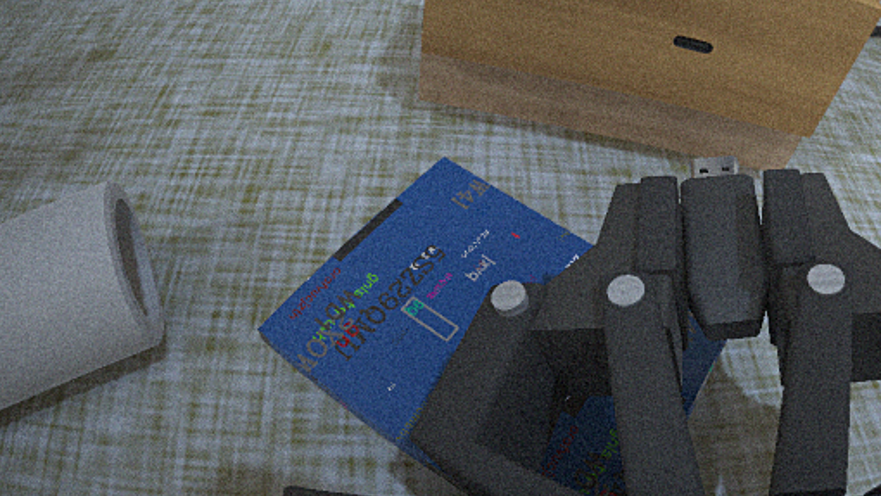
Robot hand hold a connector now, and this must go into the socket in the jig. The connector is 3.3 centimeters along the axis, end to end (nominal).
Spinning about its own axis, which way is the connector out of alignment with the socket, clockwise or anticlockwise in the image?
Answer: It's out anticlockwise.
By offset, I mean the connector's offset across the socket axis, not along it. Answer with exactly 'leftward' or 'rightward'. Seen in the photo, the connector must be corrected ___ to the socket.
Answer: leftward
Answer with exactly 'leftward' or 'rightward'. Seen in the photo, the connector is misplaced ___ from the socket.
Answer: rightward
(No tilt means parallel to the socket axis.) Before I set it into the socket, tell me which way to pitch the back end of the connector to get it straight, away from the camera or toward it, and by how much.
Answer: Toward the camera by 1.7°
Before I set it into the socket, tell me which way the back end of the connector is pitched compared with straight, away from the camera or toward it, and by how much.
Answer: Away from the camera by 1.7°
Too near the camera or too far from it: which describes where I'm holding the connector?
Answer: Too far from it.
